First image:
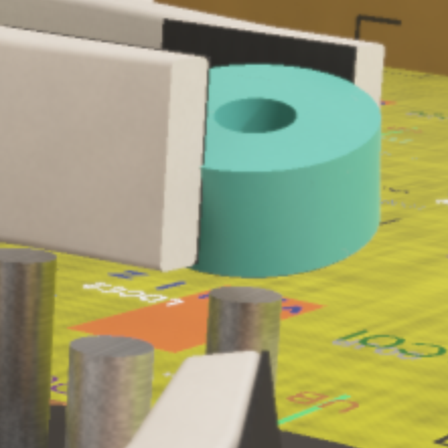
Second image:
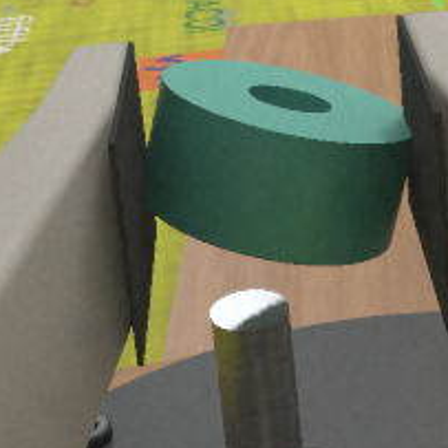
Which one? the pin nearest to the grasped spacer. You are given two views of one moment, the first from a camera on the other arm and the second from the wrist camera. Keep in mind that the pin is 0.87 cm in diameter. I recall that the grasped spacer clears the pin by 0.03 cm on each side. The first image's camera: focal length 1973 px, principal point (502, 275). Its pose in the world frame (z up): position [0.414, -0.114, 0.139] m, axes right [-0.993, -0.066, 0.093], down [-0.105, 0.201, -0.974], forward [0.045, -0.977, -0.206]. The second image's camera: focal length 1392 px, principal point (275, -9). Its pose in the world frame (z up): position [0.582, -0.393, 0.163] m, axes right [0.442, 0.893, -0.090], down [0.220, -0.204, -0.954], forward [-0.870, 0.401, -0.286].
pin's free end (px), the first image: (245, 294)
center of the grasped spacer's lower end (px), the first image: (257, 219)
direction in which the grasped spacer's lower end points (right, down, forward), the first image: [-0.04, 0.87, 0.50]
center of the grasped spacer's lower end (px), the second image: (265, 213)
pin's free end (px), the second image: (249, 310)
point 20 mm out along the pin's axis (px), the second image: (231, 142)
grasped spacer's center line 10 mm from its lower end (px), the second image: (283, 127)
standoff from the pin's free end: 10.0 mm
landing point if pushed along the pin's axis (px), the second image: (273, 294)
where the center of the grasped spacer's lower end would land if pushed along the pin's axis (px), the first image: (252, 302)
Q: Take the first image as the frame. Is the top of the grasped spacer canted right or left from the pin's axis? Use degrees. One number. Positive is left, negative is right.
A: 4.7
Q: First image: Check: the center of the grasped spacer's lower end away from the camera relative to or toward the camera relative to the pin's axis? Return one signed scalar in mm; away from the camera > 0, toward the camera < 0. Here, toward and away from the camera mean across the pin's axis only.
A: -3.9
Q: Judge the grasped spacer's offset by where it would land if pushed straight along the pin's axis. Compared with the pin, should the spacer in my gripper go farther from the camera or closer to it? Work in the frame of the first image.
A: It should go farther from the camera.
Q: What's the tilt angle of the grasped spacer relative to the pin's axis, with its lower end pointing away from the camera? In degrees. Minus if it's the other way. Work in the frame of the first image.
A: 17.5
